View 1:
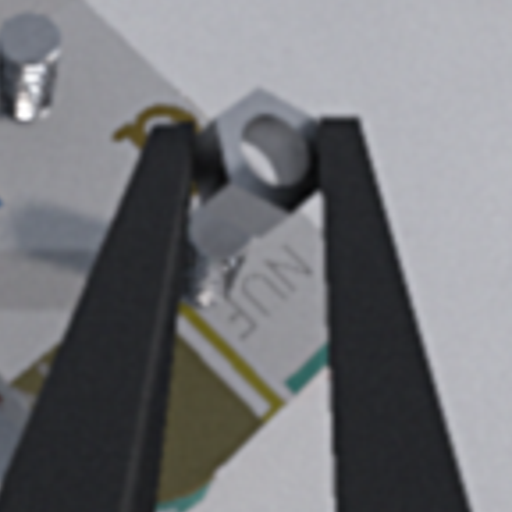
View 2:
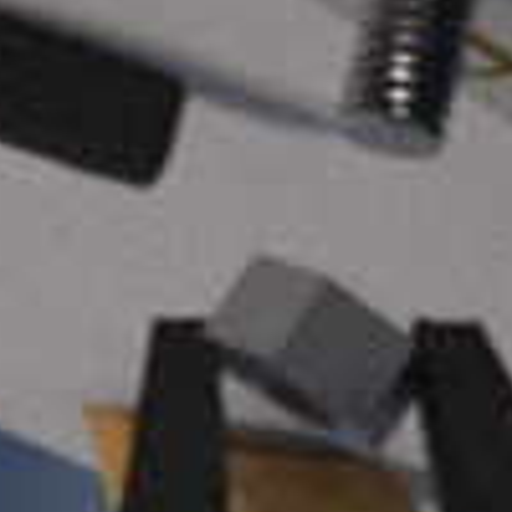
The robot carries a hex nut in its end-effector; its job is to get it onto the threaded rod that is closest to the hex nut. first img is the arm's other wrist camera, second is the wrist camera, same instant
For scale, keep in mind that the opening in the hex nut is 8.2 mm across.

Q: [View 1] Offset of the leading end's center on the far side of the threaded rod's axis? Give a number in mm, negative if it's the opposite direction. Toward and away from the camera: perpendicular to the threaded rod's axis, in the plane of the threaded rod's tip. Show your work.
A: View 1: leading end at (242, 175), threaded rod at (222, 227)
View 2: leading end at (343, 314), threaded rod at (387, 140)
Let g be the gap along the axis, d the offset away from view 1's camera, and s the offset to the right in view 1
s ≈ 0.0 mm
In view 1 it looks 6.0 mm out along the axis: 0.48 g + 0.88 d = 6.0
In view 2 it looks 12.0 mm out along the axis: 0.96 g + 0.26 d - 0.1 s = 12.0
Solving: g = 12.5 mm, d = 0.0 mm
So: 0.0
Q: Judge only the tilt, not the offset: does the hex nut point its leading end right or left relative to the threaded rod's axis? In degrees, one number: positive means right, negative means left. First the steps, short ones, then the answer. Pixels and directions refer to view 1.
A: Leading end at (242, 175)
10 mm back along its center line: (290, 136)
If it were straight, that would be at (261, 129)
The difference has a component of 29.9 px right
At about 9.69 px/mm, that's 29.9 / 9.69 = 3.1 mm
Its tail end leans asin(3.1 / 10) = 18° that way, so its leading end points left
So: -18
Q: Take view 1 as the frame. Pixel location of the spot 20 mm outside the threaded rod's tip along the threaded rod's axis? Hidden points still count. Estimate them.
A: (256, 140)
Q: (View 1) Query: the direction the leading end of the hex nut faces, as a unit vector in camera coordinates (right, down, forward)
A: [-0.53, 0.50, 0.69]
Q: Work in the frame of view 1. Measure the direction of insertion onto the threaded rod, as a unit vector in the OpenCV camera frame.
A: [-0.23, 0.58, 0.78]
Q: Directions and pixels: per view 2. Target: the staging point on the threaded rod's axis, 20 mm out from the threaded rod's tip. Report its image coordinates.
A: (316, 420)
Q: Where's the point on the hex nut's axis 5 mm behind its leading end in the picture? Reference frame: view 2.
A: (303, 375)
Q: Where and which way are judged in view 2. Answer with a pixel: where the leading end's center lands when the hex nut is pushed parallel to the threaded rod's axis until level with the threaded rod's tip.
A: (387, 140)
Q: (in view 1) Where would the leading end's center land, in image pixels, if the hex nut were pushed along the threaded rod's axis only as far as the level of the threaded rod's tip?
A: (222, 228)
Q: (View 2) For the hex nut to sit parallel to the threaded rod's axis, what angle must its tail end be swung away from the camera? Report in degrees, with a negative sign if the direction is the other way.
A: 2
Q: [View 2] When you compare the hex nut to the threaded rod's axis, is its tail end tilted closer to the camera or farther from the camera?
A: Closer
